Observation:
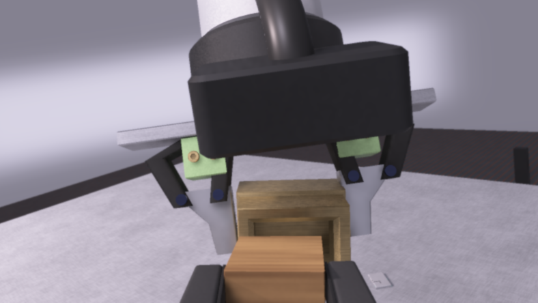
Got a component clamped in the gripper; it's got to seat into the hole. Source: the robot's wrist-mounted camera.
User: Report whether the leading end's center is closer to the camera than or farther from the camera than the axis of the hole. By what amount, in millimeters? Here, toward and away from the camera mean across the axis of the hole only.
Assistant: closer, 2.1 mm

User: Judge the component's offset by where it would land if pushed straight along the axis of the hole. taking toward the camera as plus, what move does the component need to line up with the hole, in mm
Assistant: -2.1 mm

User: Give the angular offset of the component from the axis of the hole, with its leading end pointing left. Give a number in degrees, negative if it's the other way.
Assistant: -5

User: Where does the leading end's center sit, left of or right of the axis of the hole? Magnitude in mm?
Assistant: left, 5.1 mm

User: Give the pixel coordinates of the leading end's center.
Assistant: x=280, y=259

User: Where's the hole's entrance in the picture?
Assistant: x=294, y=247

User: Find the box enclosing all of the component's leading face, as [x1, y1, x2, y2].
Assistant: [239, 235, 322, 282]

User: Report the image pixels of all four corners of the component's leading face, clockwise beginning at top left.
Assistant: x=239, y=236, x=321, y=235, x=322, y=282, x=241, y=282

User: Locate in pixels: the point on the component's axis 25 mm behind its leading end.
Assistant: x=275, y=292

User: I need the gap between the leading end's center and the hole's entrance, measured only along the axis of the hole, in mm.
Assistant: 15.5 mm

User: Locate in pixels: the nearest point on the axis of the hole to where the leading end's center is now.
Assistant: x=297, y=263

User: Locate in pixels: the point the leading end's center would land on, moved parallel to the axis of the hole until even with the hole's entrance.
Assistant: x=279, y=243
